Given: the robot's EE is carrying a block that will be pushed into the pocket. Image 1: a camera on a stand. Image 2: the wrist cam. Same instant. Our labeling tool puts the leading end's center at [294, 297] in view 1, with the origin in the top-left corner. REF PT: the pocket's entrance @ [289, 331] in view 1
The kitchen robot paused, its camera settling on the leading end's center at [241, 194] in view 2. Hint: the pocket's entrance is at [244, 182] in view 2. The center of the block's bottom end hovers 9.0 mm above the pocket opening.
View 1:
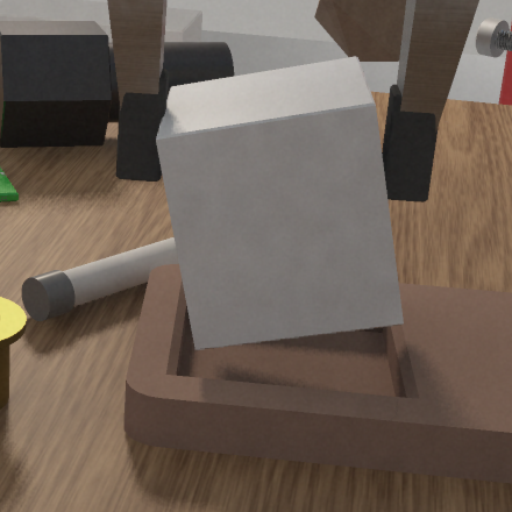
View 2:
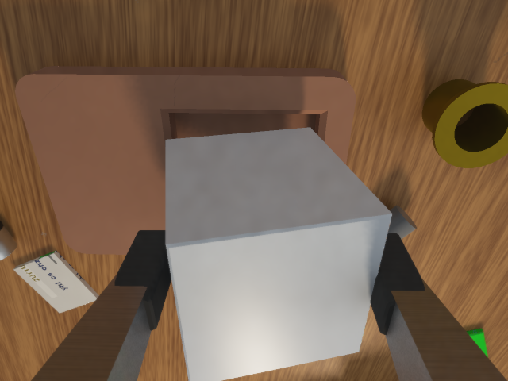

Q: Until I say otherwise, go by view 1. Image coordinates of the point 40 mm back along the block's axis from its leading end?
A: [268, 129]
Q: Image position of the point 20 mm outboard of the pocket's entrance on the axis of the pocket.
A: [297, 251]
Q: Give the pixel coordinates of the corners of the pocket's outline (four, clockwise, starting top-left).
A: [189, 280], [387, 297], [408, 393], [175, 371]
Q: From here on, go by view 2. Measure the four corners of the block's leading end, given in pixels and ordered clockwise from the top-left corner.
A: [167, 140], [308, 128], [299, 236], [182, 253]
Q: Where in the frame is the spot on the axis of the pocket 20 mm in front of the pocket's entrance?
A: [241, 214]
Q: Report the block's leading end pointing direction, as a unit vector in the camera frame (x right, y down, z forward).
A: [-0.21, -0.50, 0.84]
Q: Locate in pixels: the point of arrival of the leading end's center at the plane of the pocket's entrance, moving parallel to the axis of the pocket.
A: [243, 181]
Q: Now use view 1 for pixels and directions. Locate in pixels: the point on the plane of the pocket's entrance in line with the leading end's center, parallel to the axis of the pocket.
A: [291, 332]
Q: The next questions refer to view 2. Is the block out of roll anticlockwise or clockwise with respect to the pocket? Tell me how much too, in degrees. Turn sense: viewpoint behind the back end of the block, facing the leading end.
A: 0°
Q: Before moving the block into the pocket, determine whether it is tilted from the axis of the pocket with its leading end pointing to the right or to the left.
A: Left
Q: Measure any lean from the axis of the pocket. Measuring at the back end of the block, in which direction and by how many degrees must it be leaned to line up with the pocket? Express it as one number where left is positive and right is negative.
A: +14°
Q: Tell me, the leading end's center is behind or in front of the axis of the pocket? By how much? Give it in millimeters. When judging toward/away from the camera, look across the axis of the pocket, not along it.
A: In front, 0.4 mm
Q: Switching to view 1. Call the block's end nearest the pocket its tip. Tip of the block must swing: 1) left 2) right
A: 1
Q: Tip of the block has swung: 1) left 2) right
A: 2
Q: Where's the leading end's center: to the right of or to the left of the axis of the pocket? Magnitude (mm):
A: Right, 0.5 mm
